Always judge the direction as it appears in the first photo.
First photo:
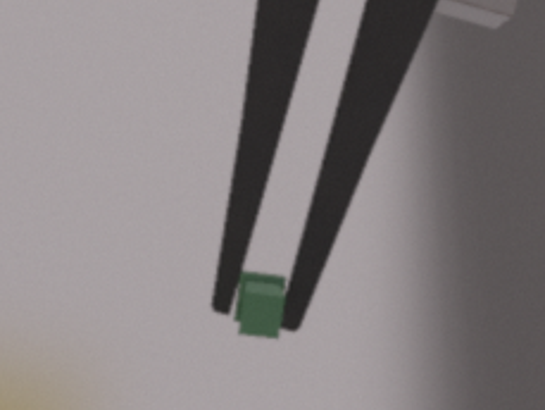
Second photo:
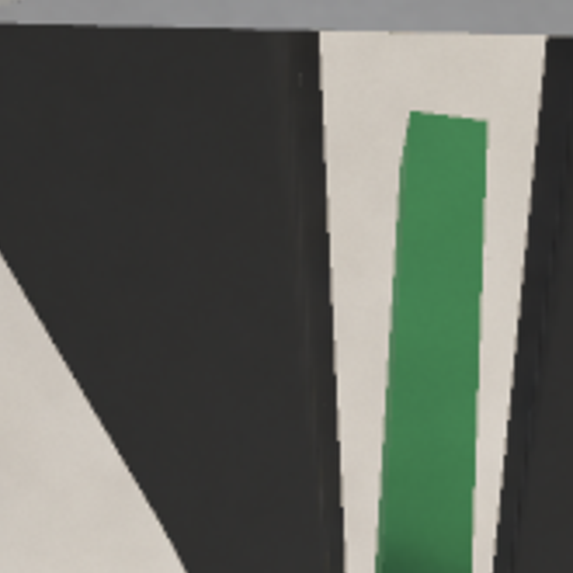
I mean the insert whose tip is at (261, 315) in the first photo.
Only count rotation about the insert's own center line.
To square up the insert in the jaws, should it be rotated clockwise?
Yes
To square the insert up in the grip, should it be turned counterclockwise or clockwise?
Clockwise
